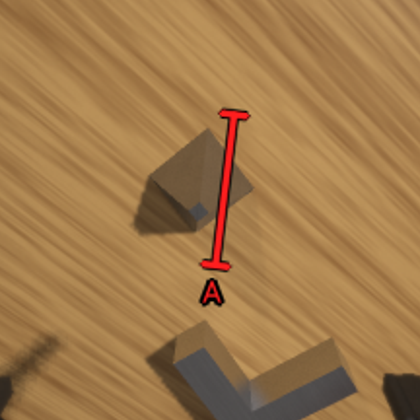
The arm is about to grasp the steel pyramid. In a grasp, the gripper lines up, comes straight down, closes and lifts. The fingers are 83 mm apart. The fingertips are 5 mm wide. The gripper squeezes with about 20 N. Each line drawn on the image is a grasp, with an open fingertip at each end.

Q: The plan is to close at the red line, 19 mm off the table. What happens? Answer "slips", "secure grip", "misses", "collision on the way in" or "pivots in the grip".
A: slips
